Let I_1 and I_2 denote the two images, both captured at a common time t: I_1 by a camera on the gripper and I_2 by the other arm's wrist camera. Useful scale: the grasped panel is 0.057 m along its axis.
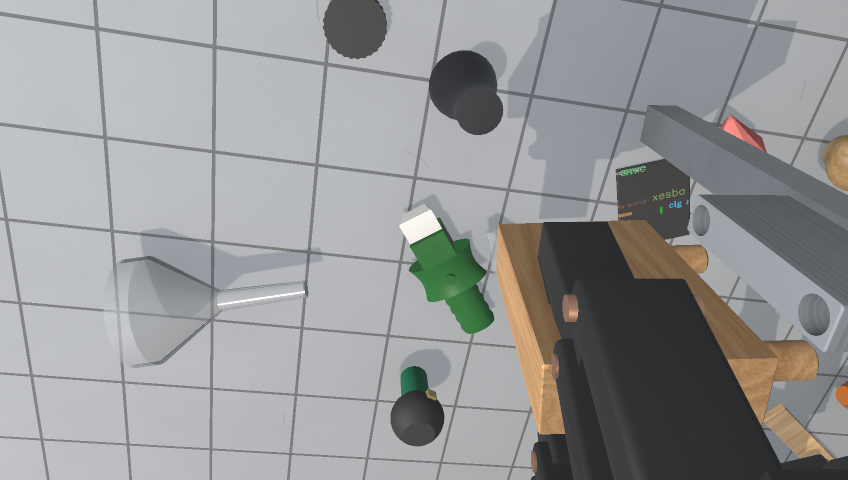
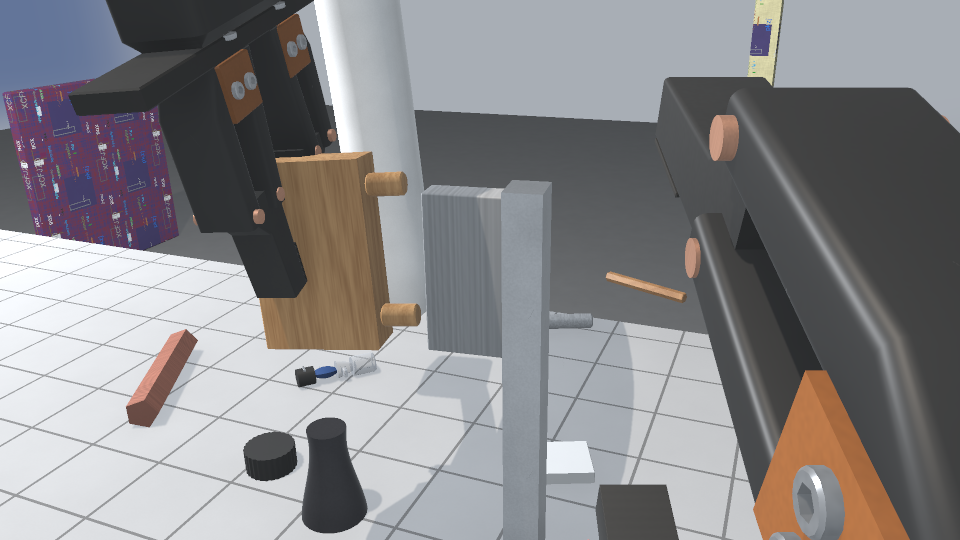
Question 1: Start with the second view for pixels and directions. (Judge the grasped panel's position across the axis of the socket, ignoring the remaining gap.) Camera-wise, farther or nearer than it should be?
Nearer
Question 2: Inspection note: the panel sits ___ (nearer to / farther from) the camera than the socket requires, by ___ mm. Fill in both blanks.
Nearer to, 9.3 mm
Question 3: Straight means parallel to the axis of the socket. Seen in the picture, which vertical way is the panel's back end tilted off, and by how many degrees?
Down, 5°
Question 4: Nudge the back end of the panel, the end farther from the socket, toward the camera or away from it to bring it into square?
Away from it
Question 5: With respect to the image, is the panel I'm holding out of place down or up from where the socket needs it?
up
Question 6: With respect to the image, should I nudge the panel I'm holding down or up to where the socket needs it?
down
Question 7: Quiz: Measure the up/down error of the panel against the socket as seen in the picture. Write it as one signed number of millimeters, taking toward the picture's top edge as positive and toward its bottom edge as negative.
+5.9 mm
